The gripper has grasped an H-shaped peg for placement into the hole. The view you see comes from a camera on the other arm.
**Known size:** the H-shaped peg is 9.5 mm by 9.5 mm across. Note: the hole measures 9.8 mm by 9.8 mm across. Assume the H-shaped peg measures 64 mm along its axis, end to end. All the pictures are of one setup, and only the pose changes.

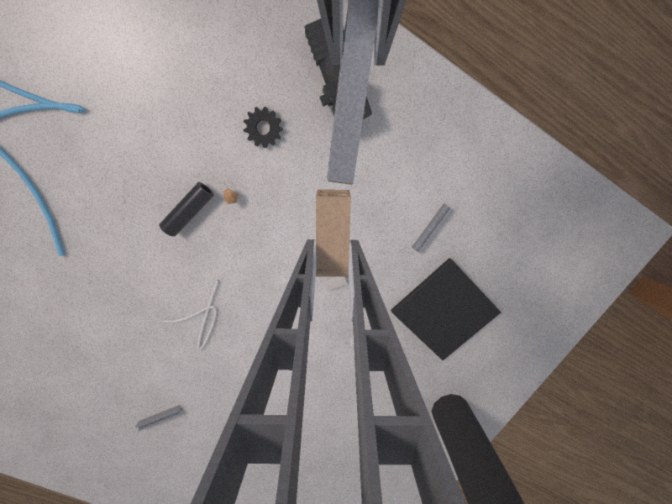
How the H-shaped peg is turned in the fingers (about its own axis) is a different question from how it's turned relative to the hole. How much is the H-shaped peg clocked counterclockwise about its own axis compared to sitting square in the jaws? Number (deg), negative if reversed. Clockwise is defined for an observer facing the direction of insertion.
6
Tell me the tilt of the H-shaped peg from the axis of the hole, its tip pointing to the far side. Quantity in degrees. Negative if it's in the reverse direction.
-4
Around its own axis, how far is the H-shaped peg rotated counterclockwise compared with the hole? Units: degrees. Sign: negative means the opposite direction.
3
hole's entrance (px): [333, 193]

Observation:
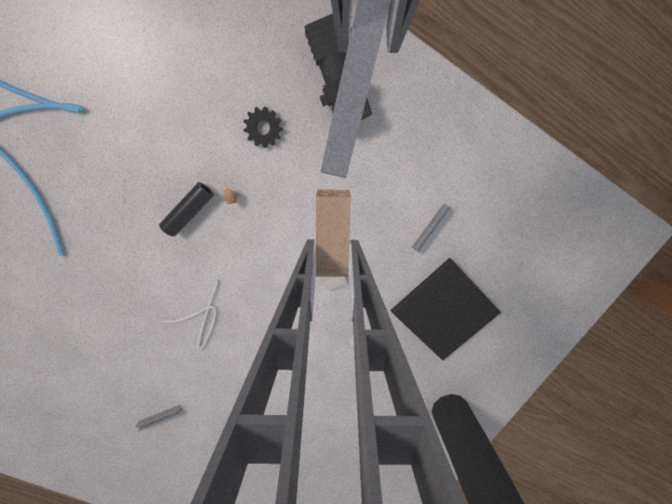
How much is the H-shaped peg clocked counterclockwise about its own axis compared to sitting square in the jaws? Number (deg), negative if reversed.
0
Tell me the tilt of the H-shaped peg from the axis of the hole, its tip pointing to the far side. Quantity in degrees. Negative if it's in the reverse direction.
0
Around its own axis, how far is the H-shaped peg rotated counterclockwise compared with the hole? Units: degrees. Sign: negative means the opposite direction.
0
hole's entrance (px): [333, 193]

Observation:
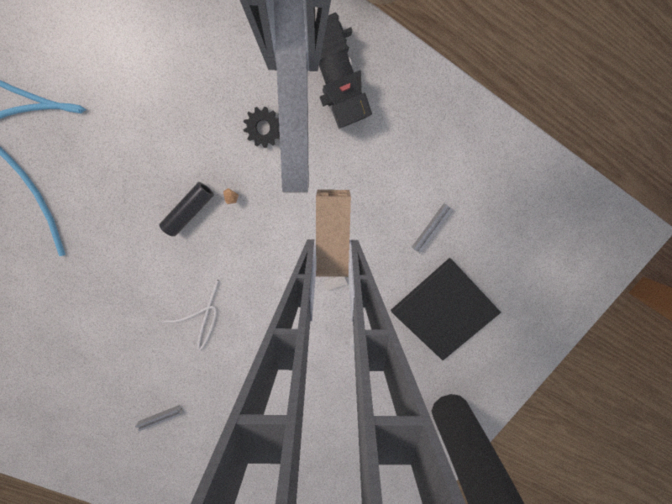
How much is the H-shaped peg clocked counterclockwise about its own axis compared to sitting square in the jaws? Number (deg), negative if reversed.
0
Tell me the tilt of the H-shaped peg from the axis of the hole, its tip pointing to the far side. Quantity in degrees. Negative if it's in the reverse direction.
2
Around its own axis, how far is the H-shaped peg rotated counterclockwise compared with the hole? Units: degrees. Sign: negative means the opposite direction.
2
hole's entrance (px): [333, 193]

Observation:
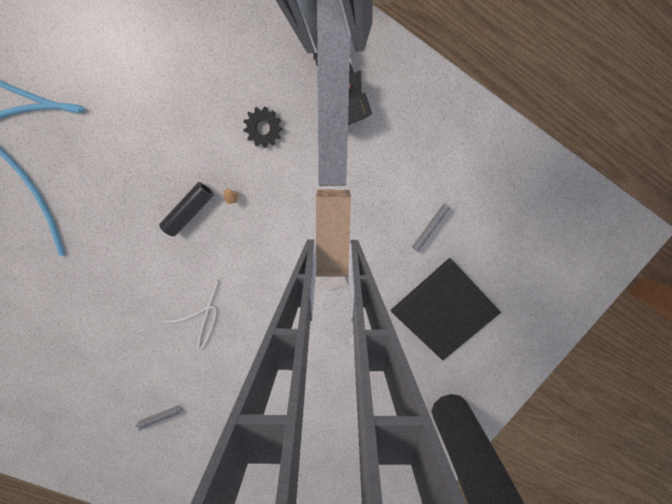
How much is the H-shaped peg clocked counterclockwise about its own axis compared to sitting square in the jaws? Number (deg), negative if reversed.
23
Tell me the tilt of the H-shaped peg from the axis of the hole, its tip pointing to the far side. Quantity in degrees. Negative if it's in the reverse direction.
0
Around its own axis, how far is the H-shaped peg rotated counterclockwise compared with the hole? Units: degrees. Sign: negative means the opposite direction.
2
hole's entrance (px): [333, 193]

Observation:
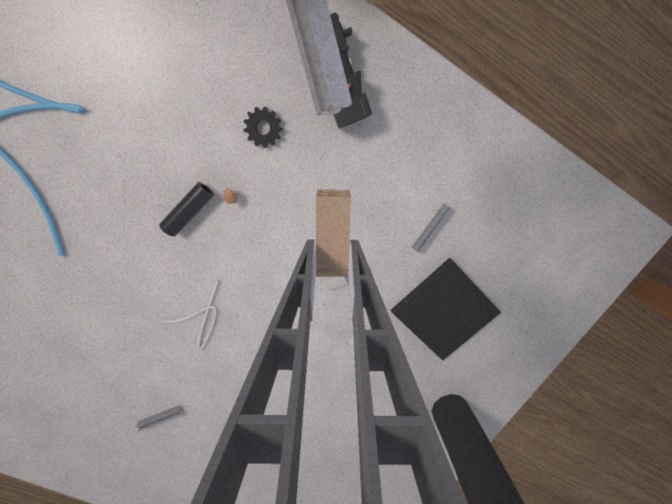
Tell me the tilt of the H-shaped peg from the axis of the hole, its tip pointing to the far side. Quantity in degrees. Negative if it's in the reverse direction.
-12
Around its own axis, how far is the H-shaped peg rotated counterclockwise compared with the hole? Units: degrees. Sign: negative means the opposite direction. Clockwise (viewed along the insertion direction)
40
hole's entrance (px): [333, 193]

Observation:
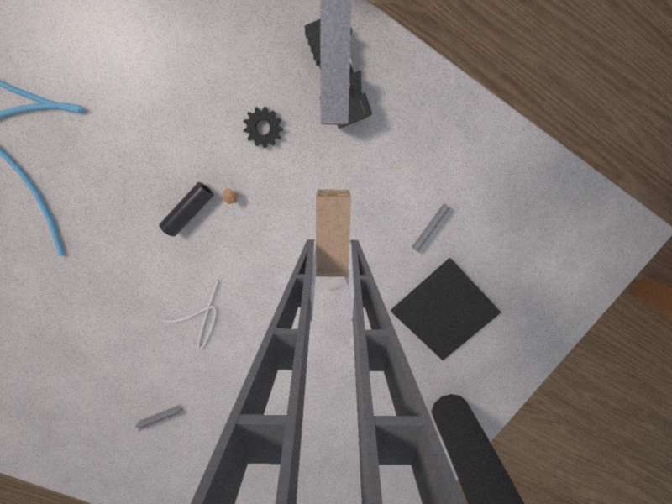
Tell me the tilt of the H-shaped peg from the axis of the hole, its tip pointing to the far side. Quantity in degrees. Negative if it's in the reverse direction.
0
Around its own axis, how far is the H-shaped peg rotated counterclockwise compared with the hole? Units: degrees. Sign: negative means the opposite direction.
0
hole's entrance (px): [333, 193]

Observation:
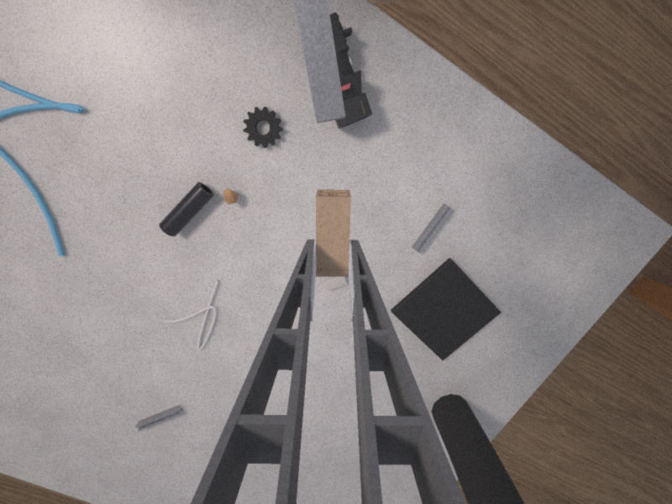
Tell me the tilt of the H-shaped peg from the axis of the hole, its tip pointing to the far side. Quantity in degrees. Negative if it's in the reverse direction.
0
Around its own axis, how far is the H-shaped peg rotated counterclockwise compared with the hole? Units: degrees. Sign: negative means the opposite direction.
0
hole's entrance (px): [333, 193]

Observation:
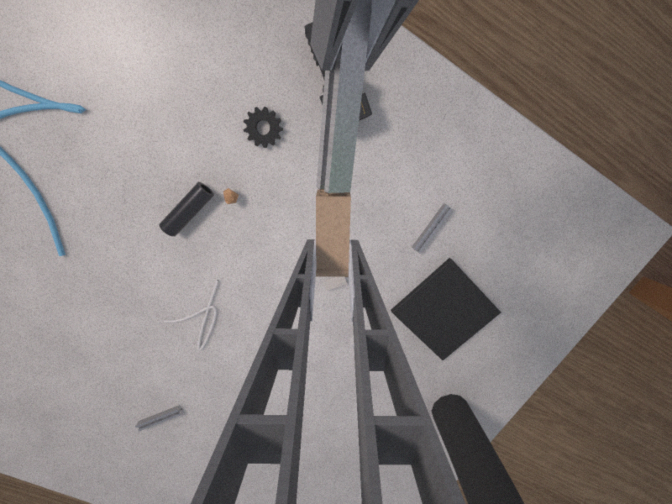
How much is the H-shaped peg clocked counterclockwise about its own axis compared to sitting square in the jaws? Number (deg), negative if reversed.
2
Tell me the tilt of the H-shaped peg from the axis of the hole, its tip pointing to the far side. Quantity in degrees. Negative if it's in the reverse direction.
0
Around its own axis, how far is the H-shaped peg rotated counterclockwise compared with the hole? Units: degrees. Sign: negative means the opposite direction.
31
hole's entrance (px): [333, 193]
